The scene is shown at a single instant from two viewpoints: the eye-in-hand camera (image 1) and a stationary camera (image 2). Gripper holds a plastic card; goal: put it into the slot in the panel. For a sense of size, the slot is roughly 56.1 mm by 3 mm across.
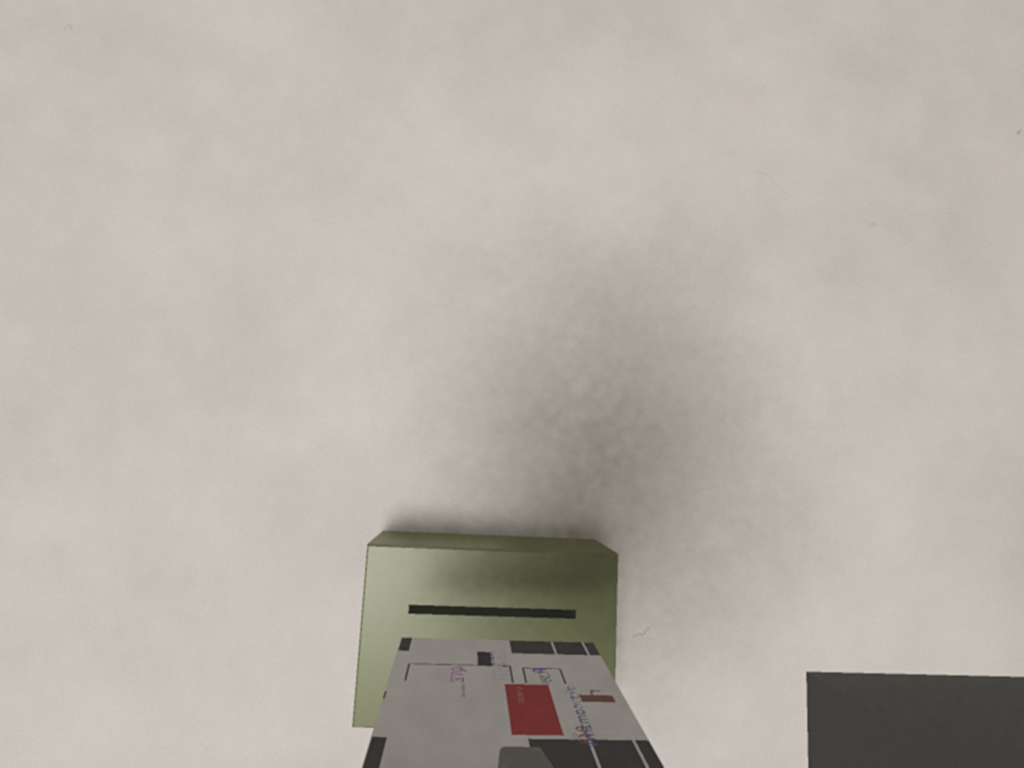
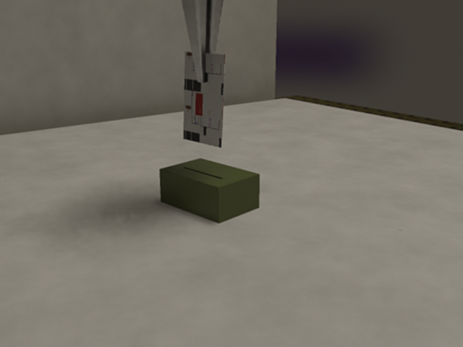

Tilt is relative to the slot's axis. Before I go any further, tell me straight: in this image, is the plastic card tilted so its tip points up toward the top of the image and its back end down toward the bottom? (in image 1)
Yes
